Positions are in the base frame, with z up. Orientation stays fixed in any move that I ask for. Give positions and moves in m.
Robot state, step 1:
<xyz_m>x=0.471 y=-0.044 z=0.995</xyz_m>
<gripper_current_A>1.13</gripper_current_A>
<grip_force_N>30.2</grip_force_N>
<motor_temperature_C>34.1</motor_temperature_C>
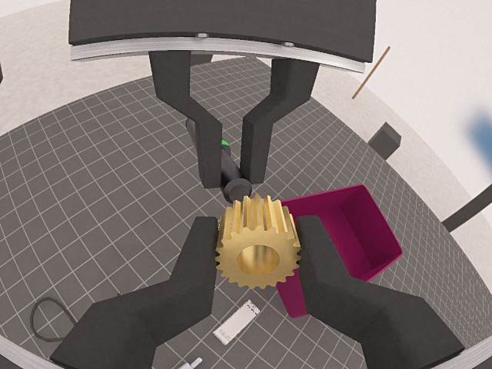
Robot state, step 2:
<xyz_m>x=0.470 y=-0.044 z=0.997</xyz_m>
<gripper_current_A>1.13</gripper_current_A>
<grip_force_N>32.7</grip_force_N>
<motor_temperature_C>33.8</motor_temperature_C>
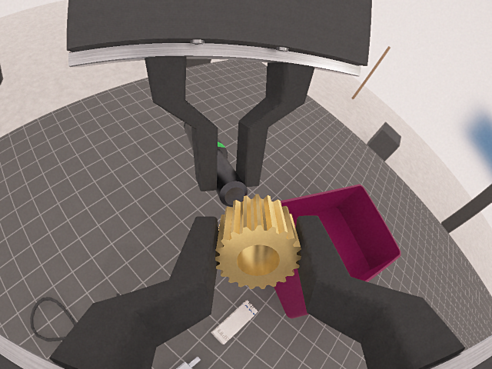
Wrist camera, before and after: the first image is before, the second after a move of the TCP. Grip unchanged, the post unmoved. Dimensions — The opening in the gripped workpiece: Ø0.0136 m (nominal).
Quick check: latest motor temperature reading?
33.8 C
